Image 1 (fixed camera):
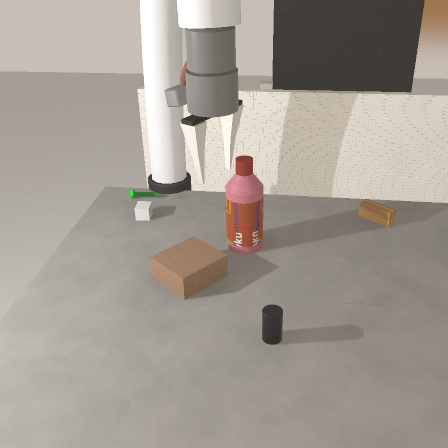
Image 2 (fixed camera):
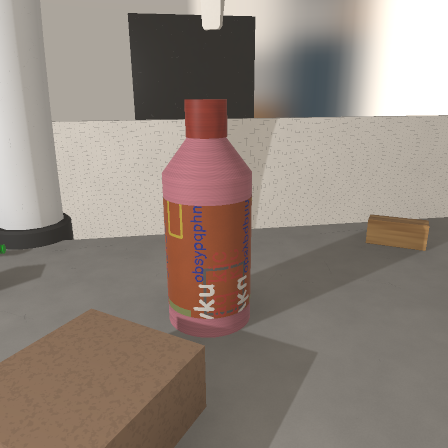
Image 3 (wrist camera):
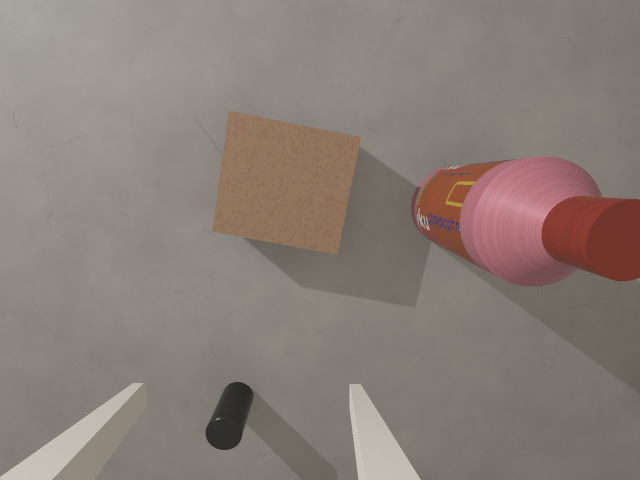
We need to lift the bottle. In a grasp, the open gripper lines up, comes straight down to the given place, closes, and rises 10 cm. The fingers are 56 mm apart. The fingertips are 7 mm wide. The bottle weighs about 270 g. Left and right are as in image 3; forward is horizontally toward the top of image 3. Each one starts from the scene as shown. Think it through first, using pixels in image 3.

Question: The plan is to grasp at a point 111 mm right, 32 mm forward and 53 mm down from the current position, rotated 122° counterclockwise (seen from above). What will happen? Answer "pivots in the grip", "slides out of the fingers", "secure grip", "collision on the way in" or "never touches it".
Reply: Open fingertips: (509, 186) and (568, 299)
Their height above the table: 134 mm
Way in: clear.
The fingers overlap it by 26 mm from their tips.
They meet a corner or a slope.
That's too steep for friction to hold.
Answer: slides out of the fingers

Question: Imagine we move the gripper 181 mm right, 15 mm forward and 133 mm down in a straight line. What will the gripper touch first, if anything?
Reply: Path of the gripper's tip: (248, 393) to (567, 247)
Height above the table: 186 mm to 53 mm
After 119 mm, a finger hits the bottle at (539, 282).
Answer: The bottle

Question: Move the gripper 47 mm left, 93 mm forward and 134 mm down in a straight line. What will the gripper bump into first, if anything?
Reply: Path of the gripper's tip: (248, 393) to (211, 122)
Height above the table: 186 mm to 52 mm
Nothing is in the way.
Answer: Nothing
